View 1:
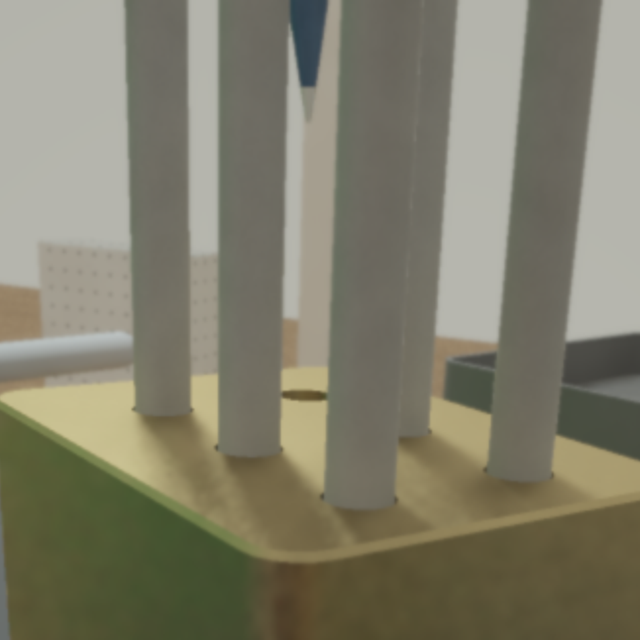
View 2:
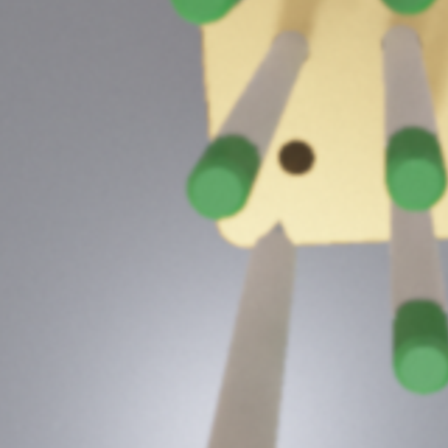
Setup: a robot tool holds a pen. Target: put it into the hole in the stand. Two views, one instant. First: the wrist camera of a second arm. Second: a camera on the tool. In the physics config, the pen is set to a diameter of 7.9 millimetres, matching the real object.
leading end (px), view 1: (308, 122)
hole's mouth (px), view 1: (305, 395)
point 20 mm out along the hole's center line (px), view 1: (309, 259)
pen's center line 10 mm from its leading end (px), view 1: (307, 44)
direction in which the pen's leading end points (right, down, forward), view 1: [-0.02, 0.93, 0.38]
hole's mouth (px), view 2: (296, 157)
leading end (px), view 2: (279, 220)
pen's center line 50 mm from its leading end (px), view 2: (261, 327)
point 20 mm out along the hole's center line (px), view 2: (289, 182)
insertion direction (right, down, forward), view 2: [0.00, -0.21, 0.98]
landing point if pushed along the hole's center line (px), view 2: (295, 166)
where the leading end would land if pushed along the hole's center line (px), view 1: (301, 392)

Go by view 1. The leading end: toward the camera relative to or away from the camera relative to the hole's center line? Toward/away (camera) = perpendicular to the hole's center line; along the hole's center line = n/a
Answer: away

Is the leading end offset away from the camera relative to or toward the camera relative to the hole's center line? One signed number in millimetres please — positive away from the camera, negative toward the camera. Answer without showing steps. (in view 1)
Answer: 1.9

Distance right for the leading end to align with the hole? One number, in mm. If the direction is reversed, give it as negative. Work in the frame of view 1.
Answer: 0.7

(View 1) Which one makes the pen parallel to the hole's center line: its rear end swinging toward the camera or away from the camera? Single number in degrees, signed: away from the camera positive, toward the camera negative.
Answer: 1

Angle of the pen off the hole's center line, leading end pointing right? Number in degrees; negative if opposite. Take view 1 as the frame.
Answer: 2
